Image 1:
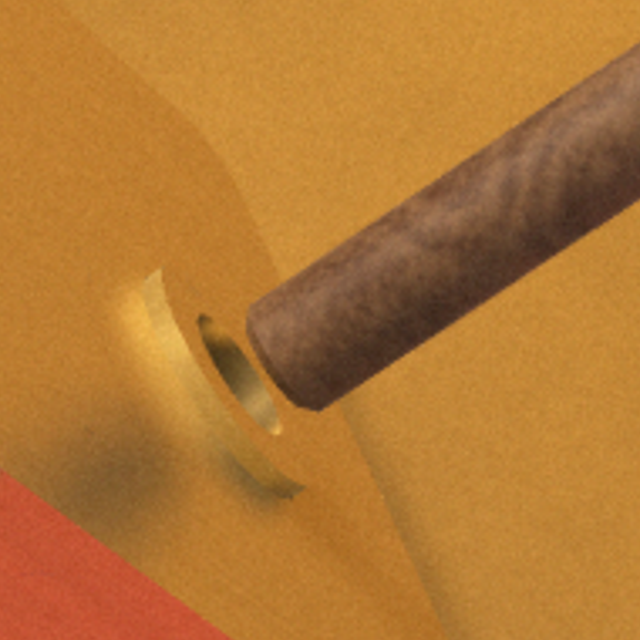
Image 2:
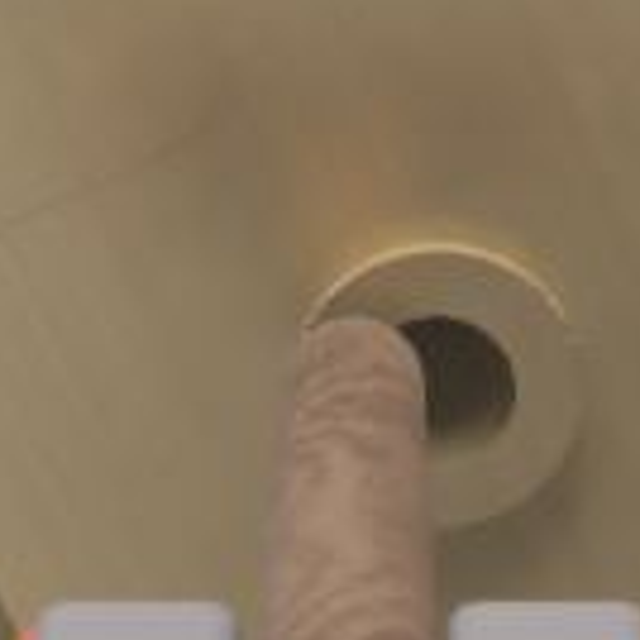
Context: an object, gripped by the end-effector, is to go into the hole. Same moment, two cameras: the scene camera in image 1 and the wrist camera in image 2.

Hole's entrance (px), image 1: [239, 374]
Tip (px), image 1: [275, 365]
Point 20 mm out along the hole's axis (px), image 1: [467, 221]
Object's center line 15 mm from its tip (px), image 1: [449, 248]
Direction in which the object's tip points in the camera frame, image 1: [-0.81, 0.52, 0.28]
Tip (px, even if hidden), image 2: [353, 380]
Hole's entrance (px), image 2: [437, 391]
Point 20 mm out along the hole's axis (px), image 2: [443, 496]
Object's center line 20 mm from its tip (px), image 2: [351, 487]
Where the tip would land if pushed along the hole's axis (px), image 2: [353, 362]
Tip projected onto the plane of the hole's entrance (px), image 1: [231, 394]

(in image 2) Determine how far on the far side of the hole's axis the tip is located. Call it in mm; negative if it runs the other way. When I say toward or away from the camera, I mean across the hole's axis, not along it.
-2.1

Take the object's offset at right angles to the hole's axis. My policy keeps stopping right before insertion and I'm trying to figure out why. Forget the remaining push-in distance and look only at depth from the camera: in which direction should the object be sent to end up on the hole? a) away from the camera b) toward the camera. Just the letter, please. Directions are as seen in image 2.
a
